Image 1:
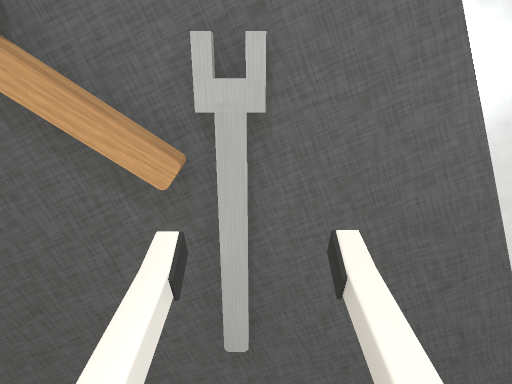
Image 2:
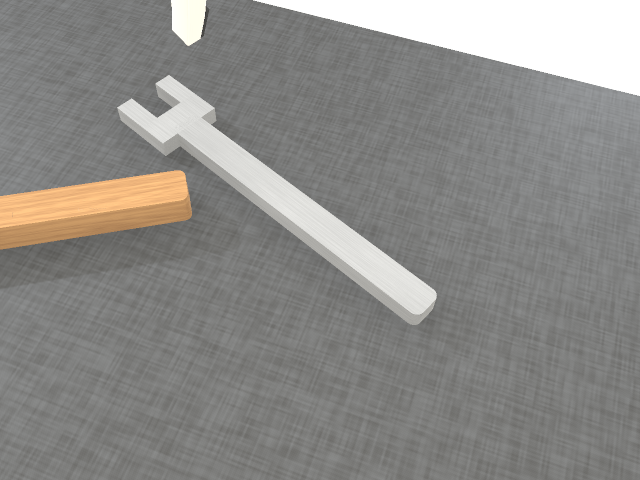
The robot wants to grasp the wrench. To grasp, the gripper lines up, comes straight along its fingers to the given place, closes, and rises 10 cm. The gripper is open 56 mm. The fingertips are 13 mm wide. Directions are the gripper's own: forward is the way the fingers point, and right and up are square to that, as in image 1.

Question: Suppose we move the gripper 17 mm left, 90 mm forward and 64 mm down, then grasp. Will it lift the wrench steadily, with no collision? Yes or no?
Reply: Yes

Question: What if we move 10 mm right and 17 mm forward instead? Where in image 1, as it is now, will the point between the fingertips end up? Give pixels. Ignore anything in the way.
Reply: [280, 211]

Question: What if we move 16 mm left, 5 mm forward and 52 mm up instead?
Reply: [203, 116]

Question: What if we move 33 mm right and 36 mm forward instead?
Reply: [325, 184]

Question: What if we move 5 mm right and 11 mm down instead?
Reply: [270, 259]
